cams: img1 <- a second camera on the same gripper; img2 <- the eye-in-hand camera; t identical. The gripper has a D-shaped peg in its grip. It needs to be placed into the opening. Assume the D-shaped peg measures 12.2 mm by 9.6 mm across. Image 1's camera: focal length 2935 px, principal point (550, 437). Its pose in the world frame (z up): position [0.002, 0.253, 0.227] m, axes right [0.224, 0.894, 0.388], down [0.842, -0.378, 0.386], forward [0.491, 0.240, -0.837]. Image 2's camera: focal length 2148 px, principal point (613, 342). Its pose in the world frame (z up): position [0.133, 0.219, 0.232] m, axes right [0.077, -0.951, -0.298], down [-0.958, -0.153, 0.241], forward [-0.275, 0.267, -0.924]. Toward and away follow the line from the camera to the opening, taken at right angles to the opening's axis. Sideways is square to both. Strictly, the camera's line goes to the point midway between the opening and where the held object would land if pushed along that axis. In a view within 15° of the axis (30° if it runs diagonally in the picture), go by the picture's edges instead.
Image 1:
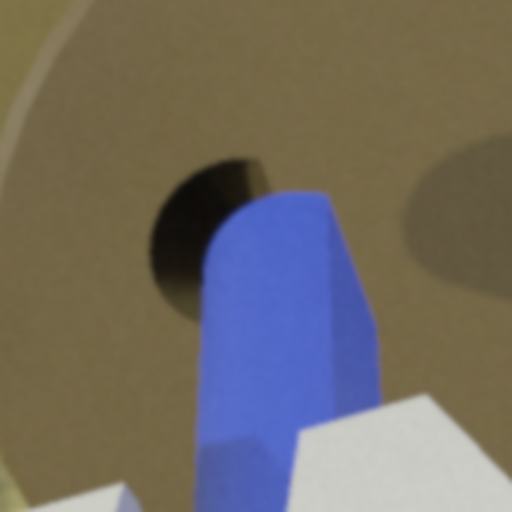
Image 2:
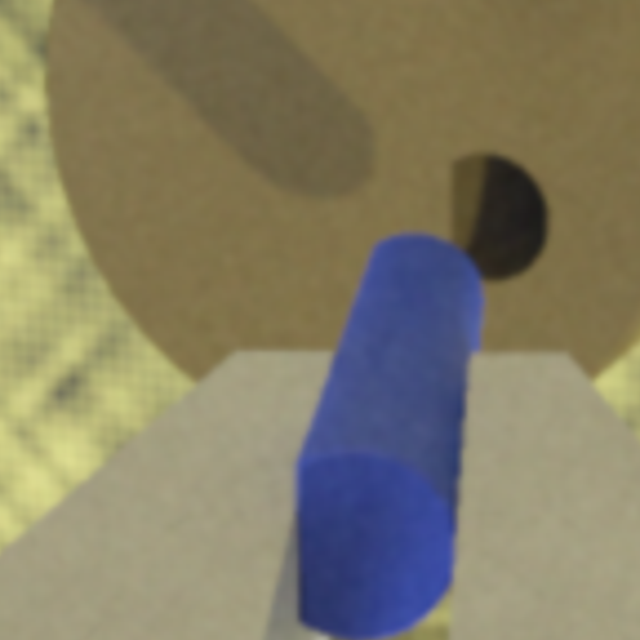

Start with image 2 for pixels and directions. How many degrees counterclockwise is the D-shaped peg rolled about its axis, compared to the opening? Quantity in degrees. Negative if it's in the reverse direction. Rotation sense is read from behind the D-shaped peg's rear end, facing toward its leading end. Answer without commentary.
1
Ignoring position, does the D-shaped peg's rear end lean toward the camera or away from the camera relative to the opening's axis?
Toward
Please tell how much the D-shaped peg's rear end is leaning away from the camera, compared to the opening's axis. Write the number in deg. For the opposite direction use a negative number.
-17
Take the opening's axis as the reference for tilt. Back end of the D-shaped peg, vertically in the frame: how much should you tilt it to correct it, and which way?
9°, up
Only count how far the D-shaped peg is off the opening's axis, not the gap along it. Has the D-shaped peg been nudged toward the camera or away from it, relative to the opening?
Away from it
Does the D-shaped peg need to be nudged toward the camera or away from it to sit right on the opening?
Toward it
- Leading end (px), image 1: (300, 274)
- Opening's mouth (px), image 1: (236, 243)
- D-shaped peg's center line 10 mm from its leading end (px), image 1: (301, 352)
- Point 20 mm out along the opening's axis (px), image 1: (329, 346)
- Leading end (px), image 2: (414, 299)
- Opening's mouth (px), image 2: (487, 217)
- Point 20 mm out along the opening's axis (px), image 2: (406, 260)
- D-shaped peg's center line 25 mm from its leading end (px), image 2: (397, 370)
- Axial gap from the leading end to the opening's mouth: 17.2 mm
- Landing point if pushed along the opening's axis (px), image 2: (483, 259)
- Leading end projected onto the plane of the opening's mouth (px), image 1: (221, 190)
